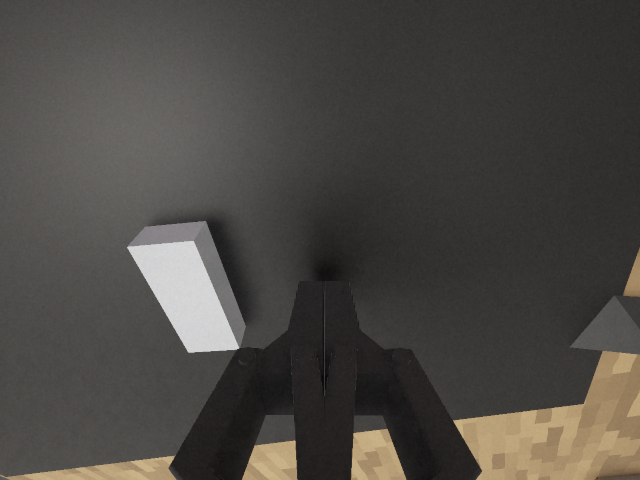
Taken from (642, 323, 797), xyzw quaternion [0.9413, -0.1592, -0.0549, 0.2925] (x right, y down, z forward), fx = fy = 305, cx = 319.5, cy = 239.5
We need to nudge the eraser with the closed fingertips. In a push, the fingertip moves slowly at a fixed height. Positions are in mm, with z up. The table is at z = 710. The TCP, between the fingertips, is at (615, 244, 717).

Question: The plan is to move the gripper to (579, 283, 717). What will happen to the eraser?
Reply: It slides, and turns counterclockwise by about 30° (seen from above).
